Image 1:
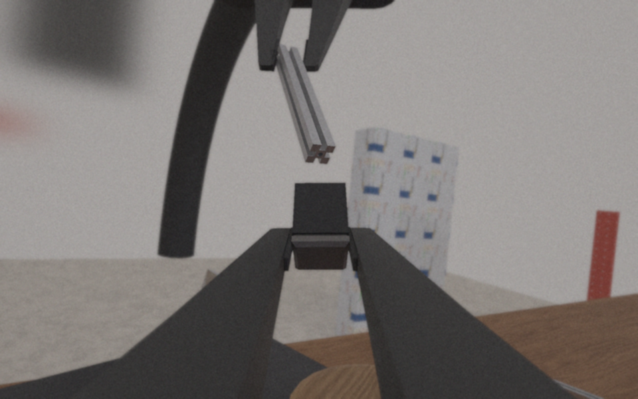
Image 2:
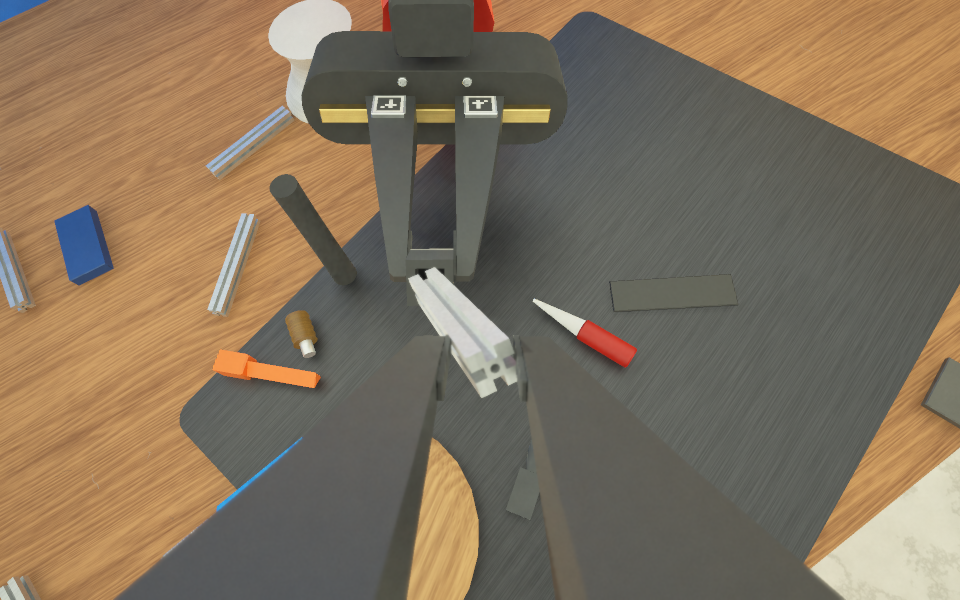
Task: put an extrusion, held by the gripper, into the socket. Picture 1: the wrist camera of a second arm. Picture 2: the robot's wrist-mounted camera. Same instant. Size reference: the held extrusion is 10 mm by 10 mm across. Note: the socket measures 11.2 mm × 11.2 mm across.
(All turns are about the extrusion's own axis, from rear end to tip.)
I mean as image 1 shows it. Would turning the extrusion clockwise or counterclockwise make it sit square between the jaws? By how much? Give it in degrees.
Counterclockwise, 20°
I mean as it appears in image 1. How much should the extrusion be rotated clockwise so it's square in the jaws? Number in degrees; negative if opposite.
-20
